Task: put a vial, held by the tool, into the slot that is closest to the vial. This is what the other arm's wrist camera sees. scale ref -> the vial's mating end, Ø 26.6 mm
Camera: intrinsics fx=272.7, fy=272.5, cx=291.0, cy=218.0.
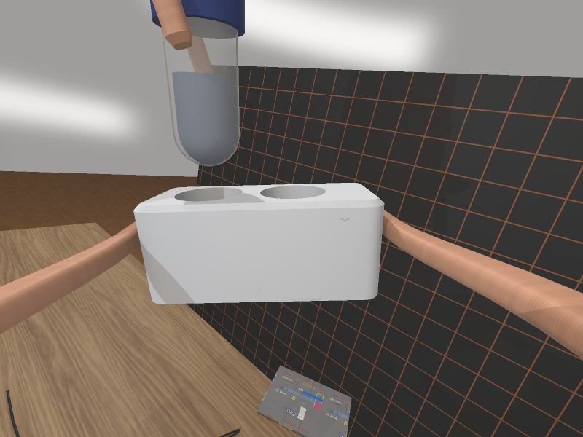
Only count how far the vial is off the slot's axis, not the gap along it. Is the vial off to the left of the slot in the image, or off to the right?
It's off to the right.

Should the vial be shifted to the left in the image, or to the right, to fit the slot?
It should be shifted to the left.

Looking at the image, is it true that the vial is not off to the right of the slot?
No

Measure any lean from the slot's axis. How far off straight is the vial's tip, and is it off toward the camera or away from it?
6°, away from the camera

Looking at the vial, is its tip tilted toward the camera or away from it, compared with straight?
away

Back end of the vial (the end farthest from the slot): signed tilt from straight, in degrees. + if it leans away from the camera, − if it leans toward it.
-6°

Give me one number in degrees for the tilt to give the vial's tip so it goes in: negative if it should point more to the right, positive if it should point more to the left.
-3°

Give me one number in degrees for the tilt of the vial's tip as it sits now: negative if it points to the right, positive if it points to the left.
+3°

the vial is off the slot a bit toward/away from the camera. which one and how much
away, 7 mm

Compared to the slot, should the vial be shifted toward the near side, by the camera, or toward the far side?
Toward the near side, 7 mm.

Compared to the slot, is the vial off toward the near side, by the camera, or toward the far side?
Toward the far side, 7 mm.
